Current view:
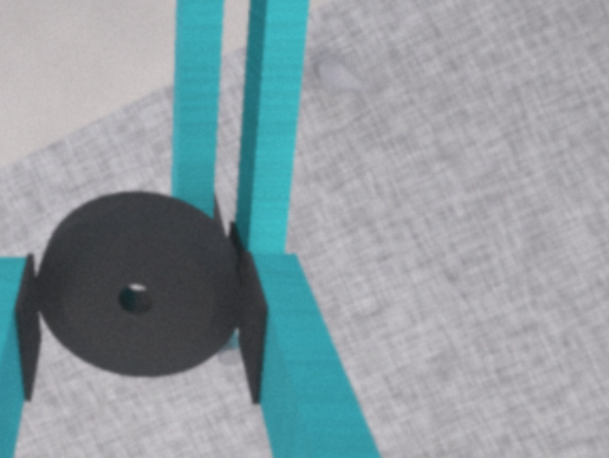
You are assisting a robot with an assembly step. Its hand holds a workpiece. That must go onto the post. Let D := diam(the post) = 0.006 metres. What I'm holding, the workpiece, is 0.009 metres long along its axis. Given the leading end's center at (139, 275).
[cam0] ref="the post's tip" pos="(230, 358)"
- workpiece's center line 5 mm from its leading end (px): (137, 288)
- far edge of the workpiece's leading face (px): (152, 351)
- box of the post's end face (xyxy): [220, 350, 240, 365]
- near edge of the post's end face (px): (230, 350)
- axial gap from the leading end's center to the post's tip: 0.41 cm
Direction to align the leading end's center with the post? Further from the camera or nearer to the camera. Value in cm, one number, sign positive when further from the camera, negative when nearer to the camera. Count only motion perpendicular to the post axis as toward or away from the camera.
2.90
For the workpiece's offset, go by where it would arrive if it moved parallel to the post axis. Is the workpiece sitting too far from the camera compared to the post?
No
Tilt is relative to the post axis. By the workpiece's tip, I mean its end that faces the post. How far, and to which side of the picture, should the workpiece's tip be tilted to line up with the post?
6° to the left
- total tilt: 6°
